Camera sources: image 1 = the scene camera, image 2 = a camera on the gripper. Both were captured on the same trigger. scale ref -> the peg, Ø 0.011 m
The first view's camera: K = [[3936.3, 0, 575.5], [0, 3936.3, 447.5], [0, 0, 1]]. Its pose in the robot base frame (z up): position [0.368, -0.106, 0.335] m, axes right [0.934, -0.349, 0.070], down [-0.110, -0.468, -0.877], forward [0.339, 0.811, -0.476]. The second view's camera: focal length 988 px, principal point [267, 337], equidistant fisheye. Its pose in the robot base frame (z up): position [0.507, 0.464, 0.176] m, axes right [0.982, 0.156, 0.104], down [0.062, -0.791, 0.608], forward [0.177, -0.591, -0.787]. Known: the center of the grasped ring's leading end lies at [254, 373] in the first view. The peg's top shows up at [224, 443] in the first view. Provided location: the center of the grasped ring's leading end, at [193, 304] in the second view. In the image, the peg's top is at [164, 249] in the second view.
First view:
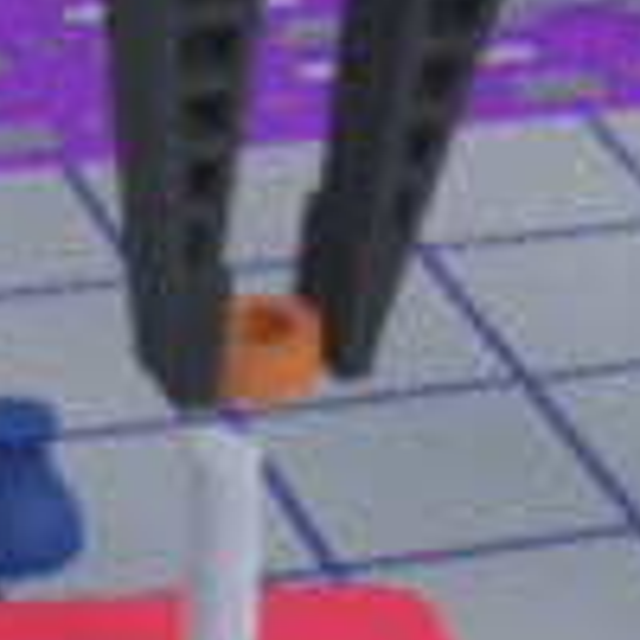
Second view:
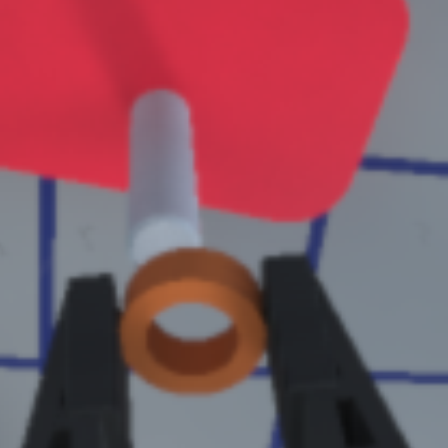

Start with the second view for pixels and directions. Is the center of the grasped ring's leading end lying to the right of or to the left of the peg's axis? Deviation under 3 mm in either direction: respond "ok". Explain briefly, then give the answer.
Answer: Leading end at [193, 304], peg at [164, 249]
Gap along the axis ≈ 12.0 mm
Pushed straight on, it lands at [190, 257]
Its miss has a component of 25.6 px to the right
Scale that way ≈ 6.82 px/mm
Offset = 25.6 / 6.82 = 3.8 mm
Final answer: right
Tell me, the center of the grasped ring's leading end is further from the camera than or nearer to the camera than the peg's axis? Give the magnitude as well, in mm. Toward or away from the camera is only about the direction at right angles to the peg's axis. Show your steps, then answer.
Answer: The second view: leading end at [193, 304], peg at [164, 249]
The first view: leading end at [254, 373], peg at [224, 443]
Let g be the gap along the axis, d the offset away from the second view's camera, and s the offset to the right in the second view
s ≈ 3.8 mm
In the second view it looks 7.8 mm out along the axis: 0.54 g + 0.84 d - 0.02 s = 7.8
In the first view it looks 10.5 mm out along the axis: 0.88 g - 0.43 d + 0.21 s = 10.5
Solving: g = 11.9 mm, d = 1.7 mm
Final answer: further, 1.7 mm
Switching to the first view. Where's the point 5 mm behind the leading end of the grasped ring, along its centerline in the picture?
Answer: [253, 343]
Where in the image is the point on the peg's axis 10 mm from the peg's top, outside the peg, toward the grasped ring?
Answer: [226, 384]
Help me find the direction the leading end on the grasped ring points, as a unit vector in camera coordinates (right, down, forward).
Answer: [-0.01, 0.86, 0.51]
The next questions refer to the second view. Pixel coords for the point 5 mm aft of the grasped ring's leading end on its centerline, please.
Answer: [192, 326]
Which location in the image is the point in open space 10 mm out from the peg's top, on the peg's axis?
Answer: [165, 288]
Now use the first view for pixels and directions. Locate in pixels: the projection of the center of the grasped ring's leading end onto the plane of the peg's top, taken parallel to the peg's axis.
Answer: [252, 444]
